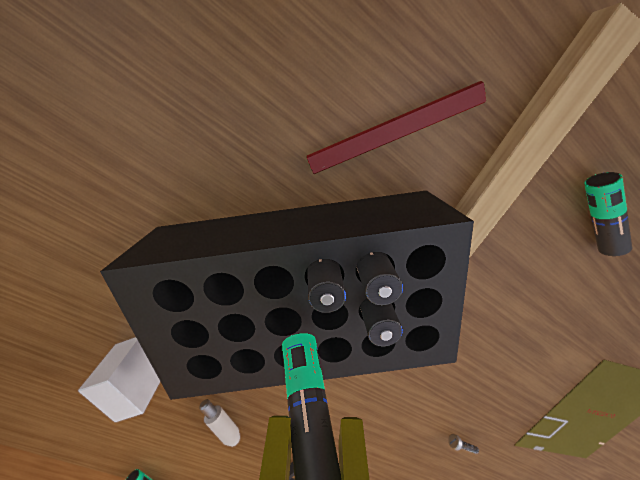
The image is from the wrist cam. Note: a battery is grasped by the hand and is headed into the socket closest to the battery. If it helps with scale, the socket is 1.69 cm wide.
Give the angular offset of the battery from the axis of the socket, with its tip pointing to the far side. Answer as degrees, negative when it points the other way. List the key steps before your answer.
If it were straight, the battery would be seen about 45° from end-on
It's seen about 63° from end-on
Its rear end leans 63 - 45 = 18° to the far side, so its tip points to the near side
=> -18
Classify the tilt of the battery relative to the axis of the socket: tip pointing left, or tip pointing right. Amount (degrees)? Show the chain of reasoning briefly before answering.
Tip at [298, 341]
30 mm back along its center line: [310, 421]
If it were straight, that would be at [297, 410]
The difference has a component of 14.8 px right
At about 2.94 px/mm, that's 14.8 / 2.94 = 5.0 mm
Its rear end leans asin(5.0 / 30) = 10° that way, so its tip points left
=> 10° left
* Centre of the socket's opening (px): [283, 322]
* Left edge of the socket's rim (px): [264, 321]
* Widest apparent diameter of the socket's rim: 37 px
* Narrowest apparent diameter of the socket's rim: 29 px
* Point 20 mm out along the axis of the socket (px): [279, 357]
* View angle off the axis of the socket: 42°
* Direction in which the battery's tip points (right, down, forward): [-0.19, -0.67, 0.72]
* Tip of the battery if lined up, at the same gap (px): [281, 339]
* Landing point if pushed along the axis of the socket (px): [299, 324]
